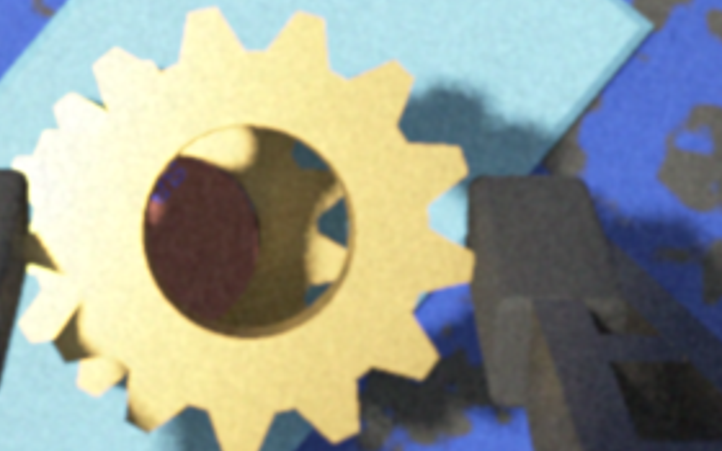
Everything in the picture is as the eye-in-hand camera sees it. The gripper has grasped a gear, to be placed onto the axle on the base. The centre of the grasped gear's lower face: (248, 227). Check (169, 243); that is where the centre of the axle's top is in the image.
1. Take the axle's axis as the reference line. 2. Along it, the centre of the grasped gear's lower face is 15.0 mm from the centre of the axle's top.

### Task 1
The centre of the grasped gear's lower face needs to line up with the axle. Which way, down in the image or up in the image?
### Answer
Down

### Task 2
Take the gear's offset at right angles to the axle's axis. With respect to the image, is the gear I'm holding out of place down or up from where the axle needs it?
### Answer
up
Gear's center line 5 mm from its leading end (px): (248, 229)
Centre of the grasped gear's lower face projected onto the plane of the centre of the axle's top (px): (248, 221)
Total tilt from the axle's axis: 0 degrees
